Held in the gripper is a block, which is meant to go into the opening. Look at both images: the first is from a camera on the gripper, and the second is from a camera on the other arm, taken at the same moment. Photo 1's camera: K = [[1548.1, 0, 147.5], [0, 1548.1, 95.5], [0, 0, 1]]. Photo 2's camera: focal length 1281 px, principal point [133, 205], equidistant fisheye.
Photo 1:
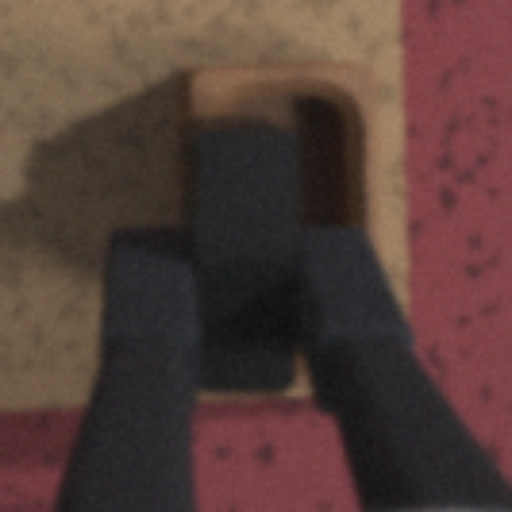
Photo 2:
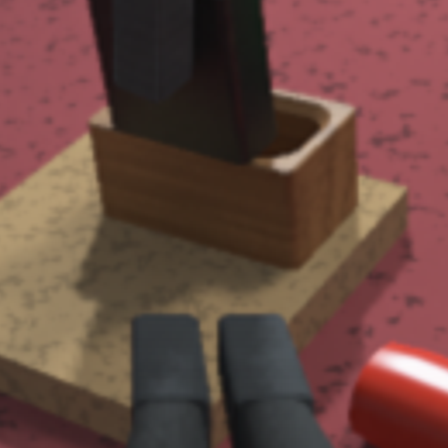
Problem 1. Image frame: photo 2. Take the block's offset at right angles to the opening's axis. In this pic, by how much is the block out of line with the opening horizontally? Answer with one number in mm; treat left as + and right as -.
+4.9 mm
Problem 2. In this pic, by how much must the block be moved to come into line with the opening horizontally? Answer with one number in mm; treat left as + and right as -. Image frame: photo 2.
-4.9 mm
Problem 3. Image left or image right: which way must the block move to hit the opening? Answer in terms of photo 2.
Image right
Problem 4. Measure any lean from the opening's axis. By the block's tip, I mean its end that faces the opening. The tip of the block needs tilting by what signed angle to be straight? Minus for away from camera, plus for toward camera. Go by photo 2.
+3°
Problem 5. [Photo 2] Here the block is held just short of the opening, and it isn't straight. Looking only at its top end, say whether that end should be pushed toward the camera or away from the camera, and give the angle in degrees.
Away from the camera, 3°
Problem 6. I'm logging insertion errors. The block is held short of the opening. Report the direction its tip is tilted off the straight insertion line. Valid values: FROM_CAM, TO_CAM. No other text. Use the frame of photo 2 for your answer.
FROM_CAM
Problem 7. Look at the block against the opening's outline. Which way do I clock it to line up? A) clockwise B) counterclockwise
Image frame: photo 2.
B
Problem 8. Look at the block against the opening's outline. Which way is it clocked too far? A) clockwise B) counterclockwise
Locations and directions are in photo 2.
A
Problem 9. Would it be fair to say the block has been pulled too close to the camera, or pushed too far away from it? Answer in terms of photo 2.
pulled
